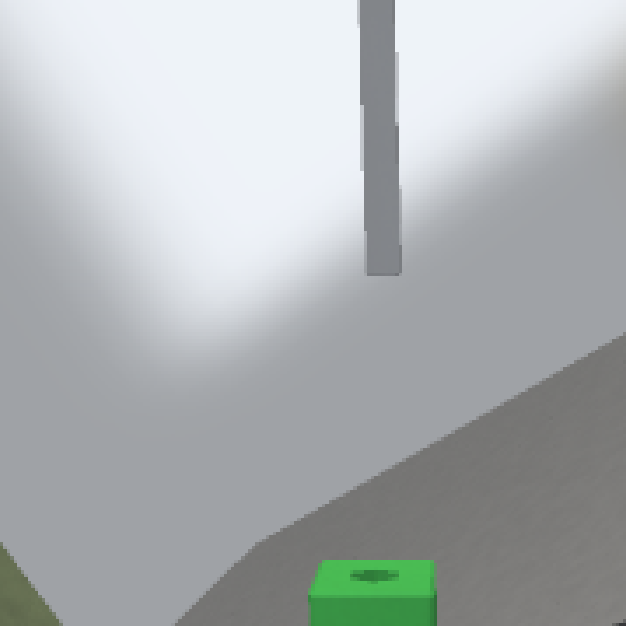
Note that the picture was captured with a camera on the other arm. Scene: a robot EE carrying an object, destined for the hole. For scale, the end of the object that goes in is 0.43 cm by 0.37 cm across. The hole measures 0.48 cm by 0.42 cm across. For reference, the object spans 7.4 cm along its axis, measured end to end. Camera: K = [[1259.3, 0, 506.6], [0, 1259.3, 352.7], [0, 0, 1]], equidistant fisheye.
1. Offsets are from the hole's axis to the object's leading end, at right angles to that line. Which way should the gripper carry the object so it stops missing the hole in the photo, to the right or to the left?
It should carry it to the left.
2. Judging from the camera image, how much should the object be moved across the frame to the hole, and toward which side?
1.2 mm toward the left
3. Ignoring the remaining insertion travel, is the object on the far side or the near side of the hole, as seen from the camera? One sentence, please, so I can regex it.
It is on the far side.
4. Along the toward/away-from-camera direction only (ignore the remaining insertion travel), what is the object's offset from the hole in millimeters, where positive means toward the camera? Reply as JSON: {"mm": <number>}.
{"mm": -22.8}
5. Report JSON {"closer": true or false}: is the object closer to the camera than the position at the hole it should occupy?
{"closer": false}
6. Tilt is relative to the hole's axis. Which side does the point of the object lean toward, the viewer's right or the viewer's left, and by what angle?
The viewer's right, 2°
